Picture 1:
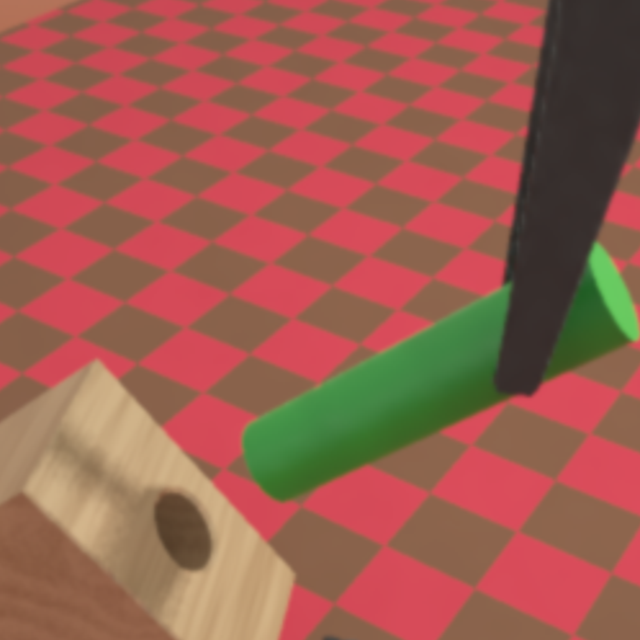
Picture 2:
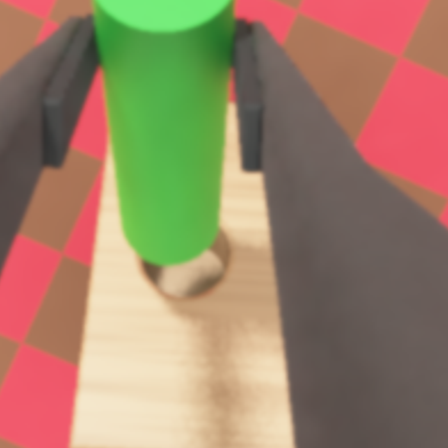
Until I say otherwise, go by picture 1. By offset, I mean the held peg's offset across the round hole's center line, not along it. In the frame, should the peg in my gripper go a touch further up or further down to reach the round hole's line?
down

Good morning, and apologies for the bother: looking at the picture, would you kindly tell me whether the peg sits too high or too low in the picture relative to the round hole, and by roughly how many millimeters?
Too high, by 5.7 mm

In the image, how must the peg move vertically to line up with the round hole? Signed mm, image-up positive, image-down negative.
-5.7 mm
